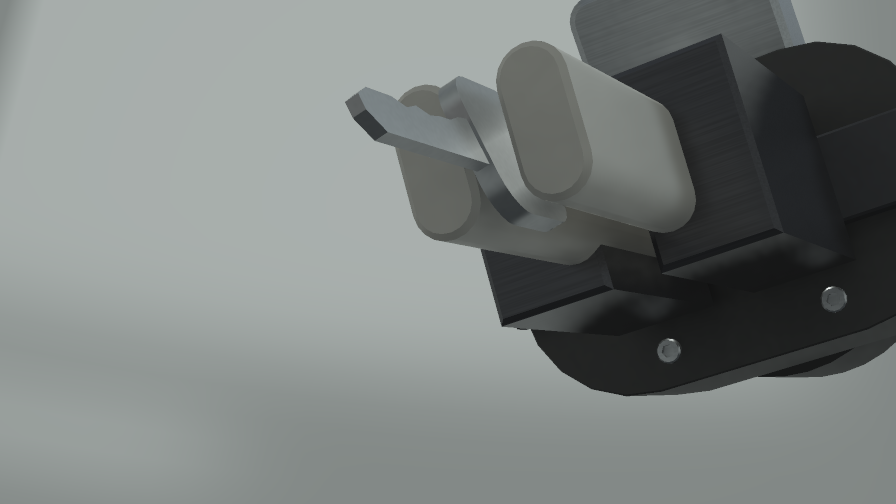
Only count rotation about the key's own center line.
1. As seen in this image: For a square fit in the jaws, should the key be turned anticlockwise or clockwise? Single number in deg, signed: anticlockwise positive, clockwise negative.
-12

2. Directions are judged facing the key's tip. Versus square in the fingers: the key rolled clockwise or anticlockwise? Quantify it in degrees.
Anticlockwise, 12°

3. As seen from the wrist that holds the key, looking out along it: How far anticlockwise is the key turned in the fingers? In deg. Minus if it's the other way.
-12

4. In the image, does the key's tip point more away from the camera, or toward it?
Toward

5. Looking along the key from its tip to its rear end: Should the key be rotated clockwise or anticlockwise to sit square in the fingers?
Clockwise
